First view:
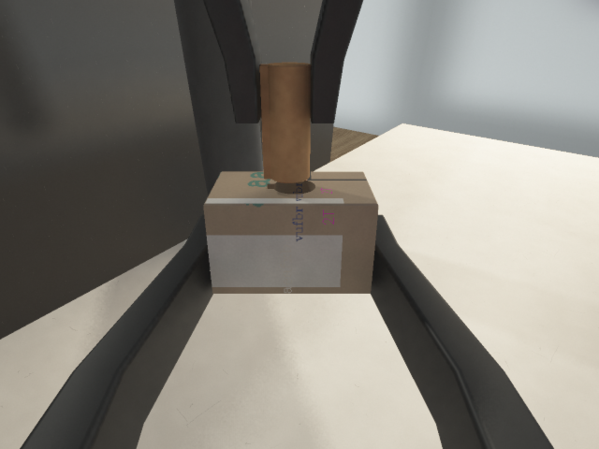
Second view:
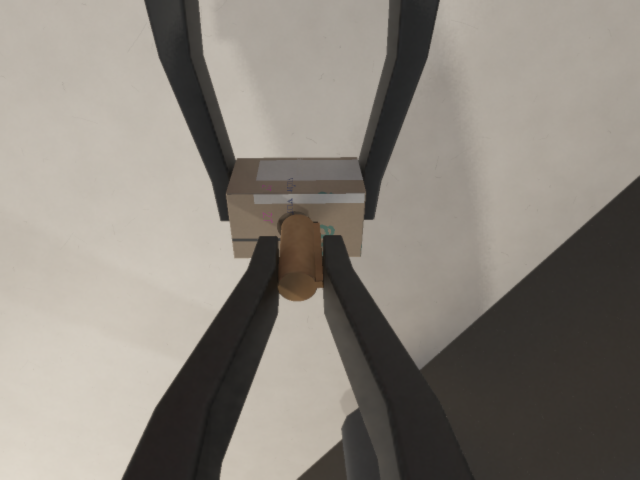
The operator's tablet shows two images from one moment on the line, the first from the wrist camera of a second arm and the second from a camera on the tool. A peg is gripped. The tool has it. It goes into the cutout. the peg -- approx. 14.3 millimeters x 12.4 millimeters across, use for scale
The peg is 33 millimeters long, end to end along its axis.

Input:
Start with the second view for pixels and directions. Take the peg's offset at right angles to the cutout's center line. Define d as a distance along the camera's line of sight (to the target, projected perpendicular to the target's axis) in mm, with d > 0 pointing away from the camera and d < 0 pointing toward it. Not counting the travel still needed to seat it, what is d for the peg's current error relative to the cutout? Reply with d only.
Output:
-1.8
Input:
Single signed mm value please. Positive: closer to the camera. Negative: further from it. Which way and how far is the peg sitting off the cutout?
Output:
1.8
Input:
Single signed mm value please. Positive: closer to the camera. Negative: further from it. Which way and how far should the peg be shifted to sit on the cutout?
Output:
-1.8
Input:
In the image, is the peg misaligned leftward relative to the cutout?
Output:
No
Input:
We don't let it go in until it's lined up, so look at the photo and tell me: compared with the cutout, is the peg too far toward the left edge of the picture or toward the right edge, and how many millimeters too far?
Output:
Toward the right edge, 1.3 mm
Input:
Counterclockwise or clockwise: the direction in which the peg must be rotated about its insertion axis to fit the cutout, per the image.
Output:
clockwise
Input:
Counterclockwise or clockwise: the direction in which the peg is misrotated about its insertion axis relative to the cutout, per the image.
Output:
counterclockwise
